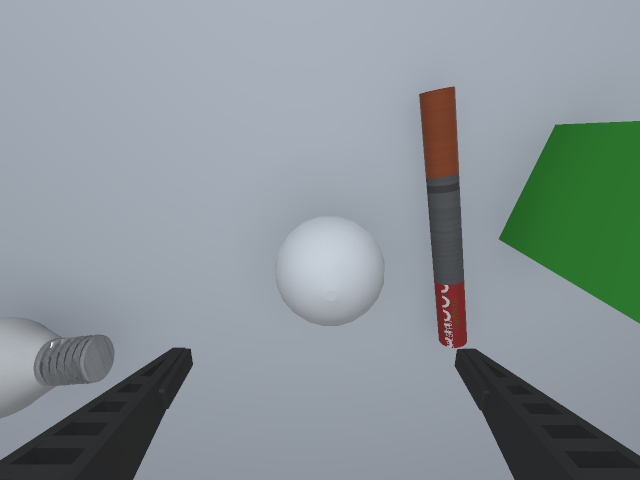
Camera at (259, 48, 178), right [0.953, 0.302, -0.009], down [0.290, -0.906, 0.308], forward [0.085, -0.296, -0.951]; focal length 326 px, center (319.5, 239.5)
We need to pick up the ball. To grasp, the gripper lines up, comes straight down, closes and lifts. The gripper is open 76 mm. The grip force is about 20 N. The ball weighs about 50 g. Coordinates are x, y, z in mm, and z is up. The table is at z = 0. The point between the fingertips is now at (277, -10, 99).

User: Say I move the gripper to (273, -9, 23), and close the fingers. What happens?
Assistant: It's held firmly, and lifts cleanly.

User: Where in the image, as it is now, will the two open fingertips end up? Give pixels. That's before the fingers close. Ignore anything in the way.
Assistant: (241, 255) and (391, 255)

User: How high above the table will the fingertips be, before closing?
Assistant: 23 mm
